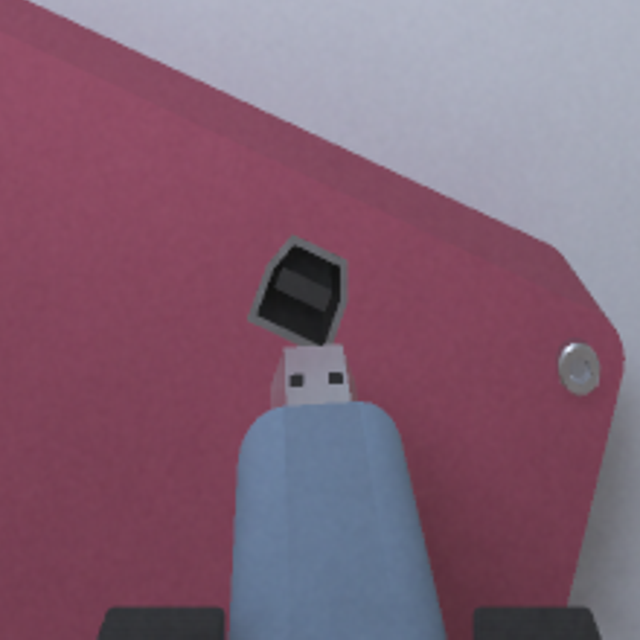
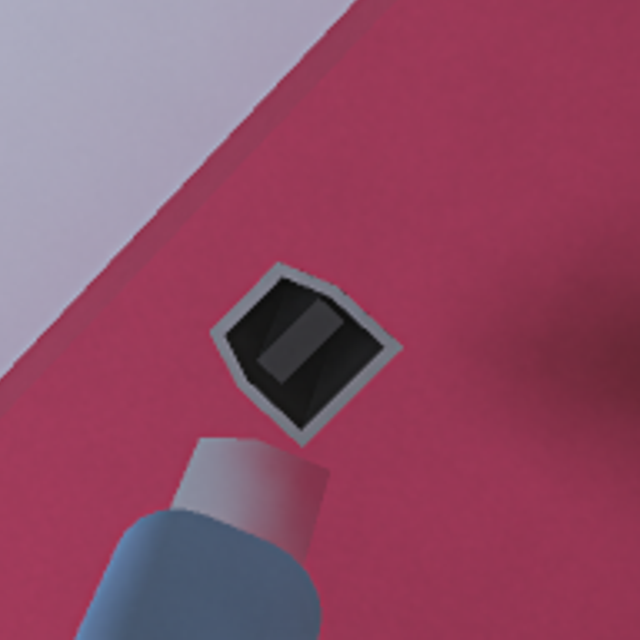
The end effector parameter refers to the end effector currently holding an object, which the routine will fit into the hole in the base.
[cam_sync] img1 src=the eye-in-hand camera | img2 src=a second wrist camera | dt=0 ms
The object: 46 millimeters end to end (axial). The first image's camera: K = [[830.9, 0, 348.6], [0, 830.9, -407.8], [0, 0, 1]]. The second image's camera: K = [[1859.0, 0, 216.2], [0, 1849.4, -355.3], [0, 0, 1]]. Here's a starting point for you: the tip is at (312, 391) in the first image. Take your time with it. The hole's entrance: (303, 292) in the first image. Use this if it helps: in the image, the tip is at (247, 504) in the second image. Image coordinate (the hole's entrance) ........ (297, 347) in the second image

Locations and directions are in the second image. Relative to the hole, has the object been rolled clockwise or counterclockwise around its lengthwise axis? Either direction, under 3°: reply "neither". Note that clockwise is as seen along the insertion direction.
Counterclockwise

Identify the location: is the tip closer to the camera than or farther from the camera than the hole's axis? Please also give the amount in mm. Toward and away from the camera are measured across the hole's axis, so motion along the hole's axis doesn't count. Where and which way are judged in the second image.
Closer, 1 mm

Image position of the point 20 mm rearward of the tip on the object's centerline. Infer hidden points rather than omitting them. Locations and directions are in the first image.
(327, 558)

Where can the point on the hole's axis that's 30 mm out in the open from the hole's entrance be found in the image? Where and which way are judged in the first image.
(310, 466)

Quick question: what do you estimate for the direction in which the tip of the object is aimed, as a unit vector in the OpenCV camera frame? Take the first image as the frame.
[-0.09, 0.31, 0.95]

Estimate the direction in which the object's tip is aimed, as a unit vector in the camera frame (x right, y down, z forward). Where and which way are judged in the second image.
[0.21, -0.11, 0.97]

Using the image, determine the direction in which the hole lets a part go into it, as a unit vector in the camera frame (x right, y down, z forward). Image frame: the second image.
[0.23, -0.12, 0.97]

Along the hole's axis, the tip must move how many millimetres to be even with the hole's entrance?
18 mm

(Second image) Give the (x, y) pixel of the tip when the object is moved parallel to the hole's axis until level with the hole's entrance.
(308, 342)

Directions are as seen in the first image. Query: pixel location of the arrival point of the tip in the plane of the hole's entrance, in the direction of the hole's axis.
(308, 298)

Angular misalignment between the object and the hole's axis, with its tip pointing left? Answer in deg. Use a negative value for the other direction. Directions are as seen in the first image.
1
